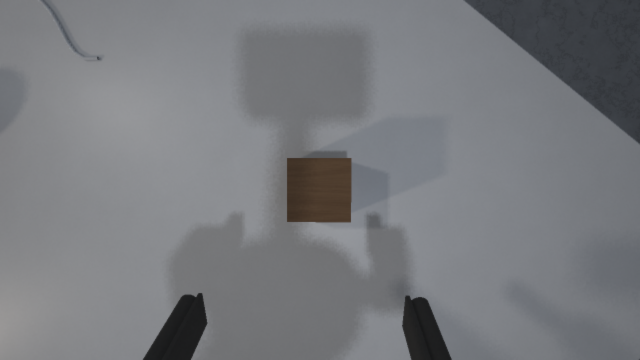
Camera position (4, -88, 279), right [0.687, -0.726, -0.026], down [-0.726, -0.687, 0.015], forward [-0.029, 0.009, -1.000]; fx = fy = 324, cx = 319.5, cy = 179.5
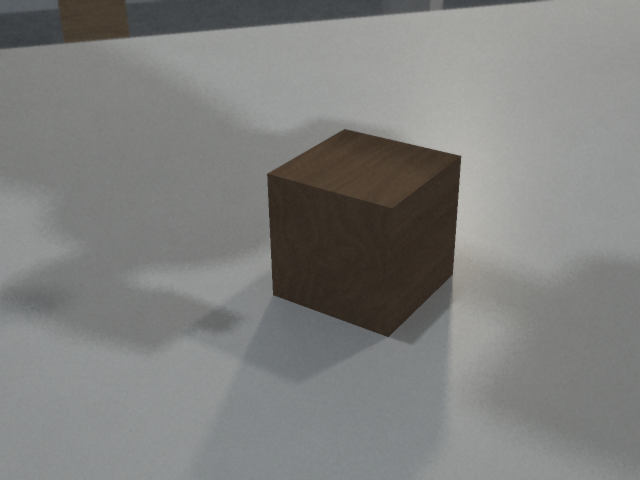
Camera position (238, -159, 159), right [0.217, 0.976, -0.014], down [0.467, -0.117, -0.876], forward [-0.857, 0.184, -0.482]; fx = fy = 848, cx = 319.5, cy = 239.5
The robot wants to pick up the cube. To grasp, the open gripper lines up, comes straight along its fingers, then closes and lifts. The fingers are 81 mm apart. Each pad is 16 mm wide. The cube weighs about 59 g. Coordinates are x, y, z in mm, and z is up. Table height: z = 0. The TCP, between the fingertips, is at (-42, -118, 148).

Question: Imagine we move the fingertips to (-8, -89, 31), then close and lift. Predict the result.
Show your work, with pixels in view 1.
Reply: Open fingertips: (265, 187) and (371, 187)
Their height above the table: 31 mm
Way in: clear.
The fingers overlap it by 19 mm from their tips.
Width at the pads: 45 mm
Once gripped, the pads press on it head-on.
Weight: about 59 g
Center of mass: (319, 188)
The pads can hold that.
Answer: It's held firmly, and lifts cleanly.
